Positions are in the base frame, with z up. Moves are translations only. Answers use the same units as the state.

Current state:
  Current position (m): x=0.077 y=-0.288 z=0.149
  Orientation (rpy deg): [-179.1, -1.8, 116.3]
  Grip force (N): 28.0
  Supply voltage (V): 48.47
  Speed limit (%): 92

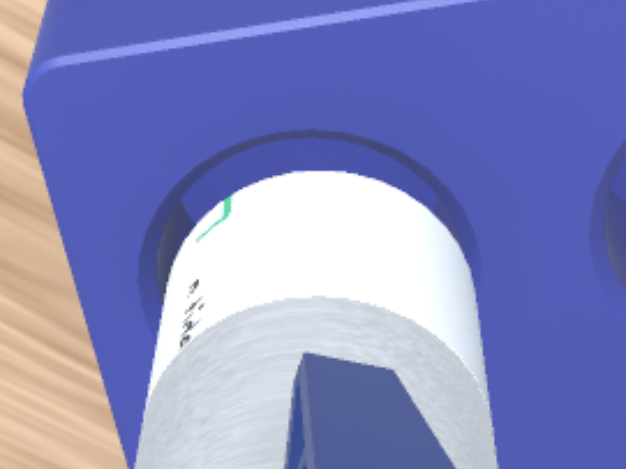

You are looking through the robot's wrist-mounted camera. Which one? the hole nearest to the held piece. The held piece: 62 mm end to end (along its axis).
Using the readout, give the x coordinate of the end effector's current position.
0.077 m
